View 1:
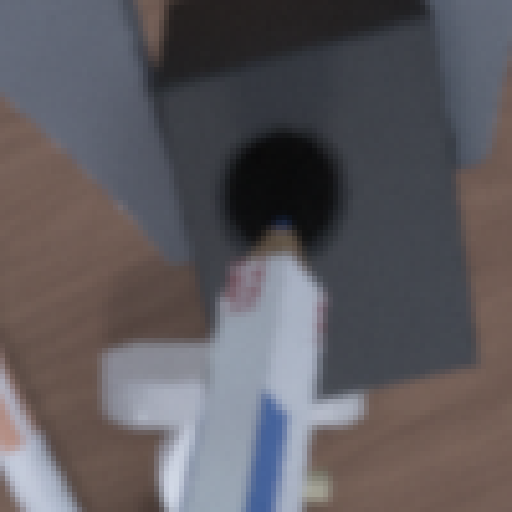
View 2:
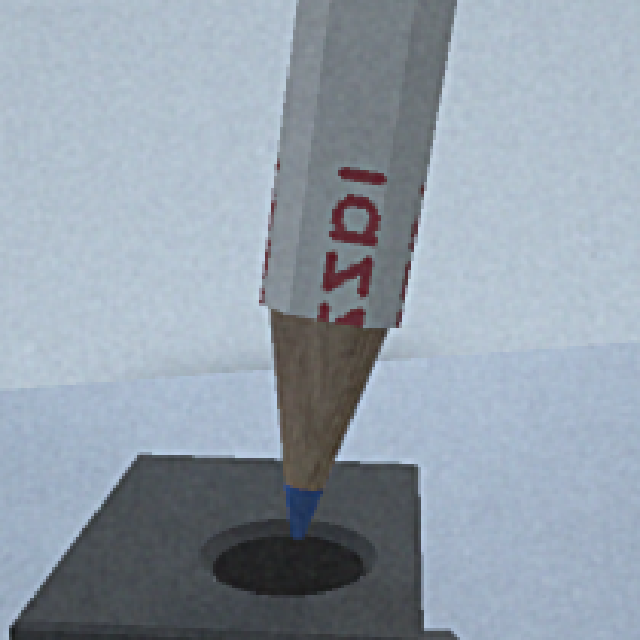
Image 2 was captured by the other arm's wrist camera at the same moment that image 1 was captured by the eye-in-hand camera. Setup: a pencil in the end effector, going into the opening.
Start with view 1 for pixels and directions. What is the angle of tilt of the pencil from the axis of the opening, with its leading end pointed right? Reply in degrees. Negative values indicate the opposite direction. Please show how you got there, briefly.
Leading end at [283, 226]
50 mm back along its center line: [242, 482]
If it were straight, that would be at [304, 394]
The difference has a component of 58.6 px left
At about 12.02 px/mm, that's 58.6 / 12.02 = 4.9 mm
Its rear end leans asin(4.9 / 50) = 6° that way, so its leading end points right
So: 6
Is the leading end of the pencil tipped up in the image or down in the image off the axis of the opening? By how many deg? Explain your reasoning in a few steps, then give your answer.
Leading end at [283, 226]
50 mm back along its center line: [242, 482]
If it were straight, that would be at [304, 394]
The difference has a component of 91.9 px down in the image
At about 11.83 px/mm, that's 91.9 / 11.83 = 7.8 mm
Its rear end leans asin(7.8 / 50) = 9° that way, so its leading end points up in the image
So: Up, 9°
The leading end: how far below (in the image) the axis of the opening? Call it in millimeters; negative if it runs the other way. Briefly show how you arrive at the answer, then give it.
Leading end at [283, 226], opening at [281, 197]
Gap along the axis ≈ 0.2 mm
Pushed straight in, it lands at [283, 225]
Its miss has a component of 28.8 px down in the image
Scale that way ≈ 10.22 px/mm
Offset = 28.8 / 10.22 = 2.8 mm
So: 2.8
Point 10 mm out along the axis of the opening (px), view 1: [285, 223]
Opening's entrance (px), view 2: [288, 554]
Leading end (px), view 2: [296, 536]
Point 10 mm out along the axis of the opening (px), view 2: [287, 434]
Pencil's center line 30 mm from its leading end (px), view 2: [355, 142]
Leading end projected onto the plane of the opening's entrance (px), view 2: [296, 539]
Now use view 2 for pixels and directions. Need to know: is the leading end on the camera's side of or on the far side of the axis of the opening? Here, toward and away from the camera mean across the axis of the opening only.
Far side
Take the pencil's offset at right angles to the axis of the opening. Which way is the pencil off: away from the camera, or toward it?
away
